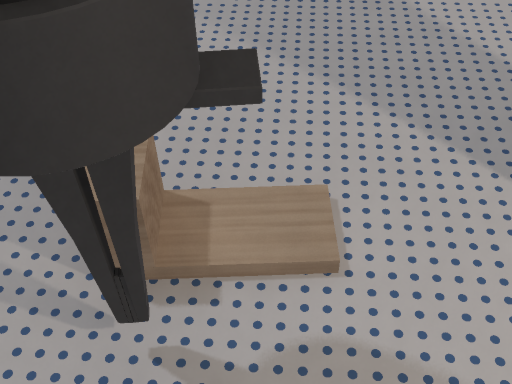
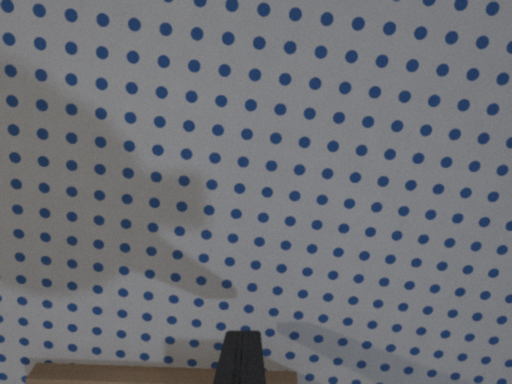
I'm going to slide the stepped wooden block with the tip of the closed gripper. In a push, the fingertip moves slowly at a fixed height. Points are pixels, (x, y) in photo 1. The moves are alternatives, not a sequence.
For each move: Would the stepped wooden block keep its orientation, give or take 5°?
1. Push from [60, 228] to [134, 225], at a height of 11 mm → Yes
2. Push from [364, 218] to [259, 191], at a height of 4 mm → No
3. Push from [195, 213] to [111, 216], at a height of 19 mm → Yes
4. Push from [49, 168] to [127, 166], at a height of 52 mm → Yes
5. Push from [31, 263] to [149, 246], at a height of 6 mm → No
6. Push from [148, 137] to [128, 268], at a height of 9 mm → No
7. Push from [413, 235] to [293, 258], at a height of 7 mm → No
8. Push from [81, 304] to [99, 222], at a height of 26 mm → No
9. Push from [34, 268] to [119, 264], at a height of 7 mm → No
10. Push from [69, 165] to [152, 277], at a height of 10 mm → No
